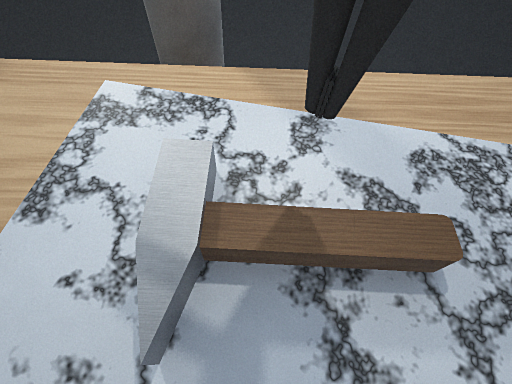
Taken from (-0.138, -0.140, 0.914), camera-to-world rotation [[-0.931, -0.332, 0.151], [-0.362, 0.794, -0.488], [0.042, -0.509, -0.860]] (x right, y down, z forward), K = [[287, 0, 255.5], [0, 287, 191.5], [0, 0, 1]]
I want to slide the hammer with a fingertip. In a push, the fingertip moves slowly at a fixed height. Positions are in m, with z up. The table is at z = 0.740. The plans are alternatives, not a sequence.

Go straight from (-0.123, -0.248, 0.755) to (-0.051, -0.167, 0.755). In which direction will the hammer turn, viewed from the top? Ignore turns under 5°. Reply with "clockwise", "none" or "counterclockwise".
counterclockwise

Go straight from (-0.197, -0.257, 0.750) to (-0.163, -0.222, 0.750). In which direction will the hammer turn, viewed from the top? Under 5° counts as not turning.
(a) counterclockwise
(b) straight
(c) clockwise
c

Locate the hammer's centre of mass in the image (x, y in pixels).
(189, 221)

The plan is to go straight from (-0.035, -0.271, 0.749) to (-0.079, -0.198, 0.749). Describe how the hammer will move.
It slides along with almost no turn.

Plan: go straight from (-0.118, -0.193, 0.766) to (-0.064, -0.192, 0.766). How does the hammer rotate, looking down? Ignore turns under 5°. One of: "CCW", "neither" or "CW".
CW

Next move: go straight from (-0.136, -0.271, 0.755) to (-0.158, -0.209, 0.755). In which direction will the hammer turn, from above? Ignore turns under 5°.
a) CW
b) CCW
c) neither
a

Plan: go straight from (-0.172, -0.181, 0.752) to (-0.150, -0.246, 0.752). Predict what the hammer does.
It slides, and turns counterclockwise by about 35° (seen from above).
